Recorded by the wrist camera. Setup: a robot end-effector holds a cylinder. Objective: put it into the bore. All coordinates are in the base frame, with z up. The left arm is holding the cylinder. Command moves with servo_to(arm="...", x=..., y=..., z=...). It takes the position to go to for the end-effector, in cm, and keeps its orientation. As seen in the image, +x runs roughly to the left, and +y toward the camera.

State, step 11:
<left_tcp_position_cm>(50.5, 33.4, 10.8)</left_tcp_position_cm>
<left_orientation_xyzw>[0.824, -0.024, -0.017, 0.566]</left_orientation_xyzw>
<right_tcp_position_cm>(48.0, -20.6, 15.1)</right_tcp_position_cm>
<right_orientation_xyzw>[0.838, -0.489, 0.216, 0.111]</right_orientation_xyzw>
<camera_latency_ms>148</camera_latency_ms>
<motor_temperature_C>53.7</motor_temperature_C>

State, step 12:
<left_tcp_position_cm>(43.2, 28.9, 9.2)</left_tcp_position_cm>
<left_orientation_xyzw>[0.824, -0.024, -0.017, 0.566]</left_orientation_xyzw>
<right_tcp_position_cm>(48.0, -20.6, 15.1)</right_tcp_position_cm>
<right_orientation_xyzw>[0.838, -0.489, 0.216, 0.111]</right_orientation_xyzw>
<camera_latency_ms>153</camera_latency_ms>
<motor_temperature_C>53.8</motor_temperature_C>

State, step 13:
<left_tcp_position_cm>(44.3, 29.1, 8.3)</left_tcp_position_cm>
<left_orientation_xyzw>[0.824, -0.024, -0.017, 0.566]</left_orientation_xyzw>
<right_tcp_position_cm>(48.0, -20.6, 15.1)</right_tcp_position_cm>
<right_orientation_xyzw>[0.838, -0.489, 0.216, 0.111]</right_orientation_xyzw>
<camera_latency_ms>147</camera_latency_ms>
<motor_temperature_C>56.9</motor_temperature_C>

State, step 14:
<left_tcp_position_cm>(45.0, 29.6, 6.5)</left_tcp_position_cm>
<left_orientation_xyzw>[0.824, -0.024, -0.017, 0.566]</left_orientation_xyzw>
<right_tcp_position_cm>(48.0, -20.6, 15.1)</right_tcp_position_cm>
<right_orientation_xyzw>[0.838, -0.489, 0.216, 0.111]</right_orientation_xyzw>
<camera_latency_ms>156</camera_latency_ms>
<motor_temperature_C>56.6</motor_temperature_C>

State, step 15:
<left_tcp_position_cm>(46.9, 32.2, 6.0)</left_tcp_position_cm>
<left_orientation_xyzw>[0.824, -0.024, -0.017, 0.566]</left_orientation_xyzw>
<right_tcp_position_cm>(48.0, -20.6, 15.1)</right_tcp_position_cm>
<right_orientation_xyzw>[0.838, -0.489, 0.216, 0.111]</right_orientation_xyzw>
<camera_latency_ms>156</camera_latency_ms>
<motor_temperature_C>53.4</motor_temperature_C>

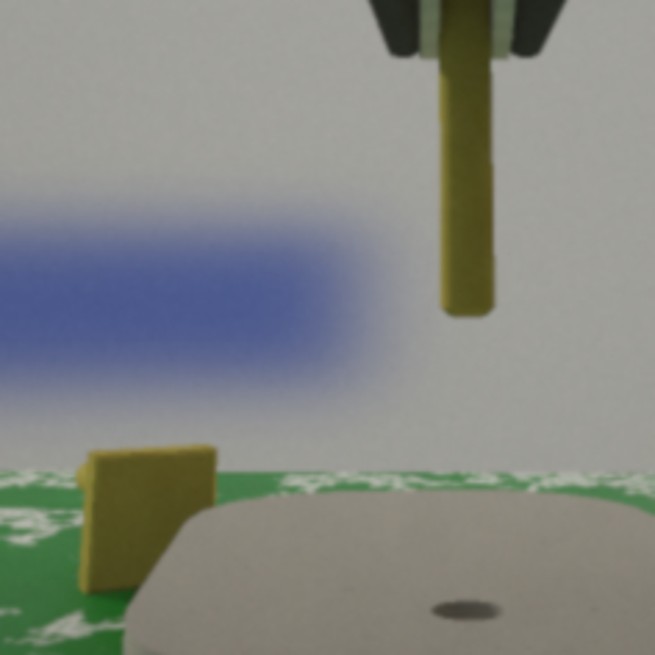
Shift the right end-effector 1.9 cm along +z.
servo_to(arm="right", x=48.0, y=-20.6, z=17.0)

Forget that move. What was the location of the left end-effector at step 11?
(50.5, 33.4, 10.8)
